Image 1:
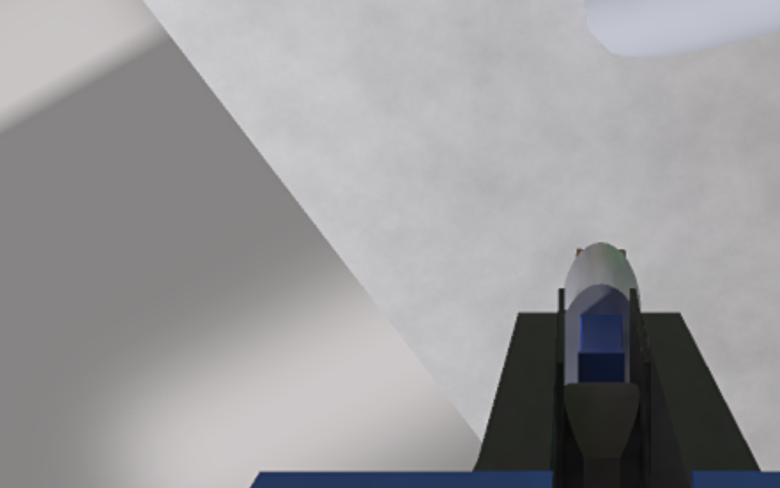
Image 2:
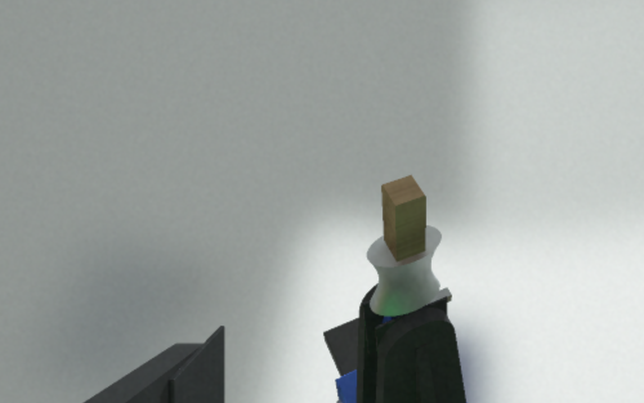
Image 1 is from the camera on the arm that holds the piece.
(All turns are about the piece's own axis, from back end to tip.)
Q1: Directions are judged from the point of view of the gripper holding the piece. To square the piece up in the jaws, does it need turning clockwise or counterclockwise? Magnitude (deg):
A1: 0°

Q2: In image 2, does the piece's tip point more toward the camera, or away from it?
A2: toward
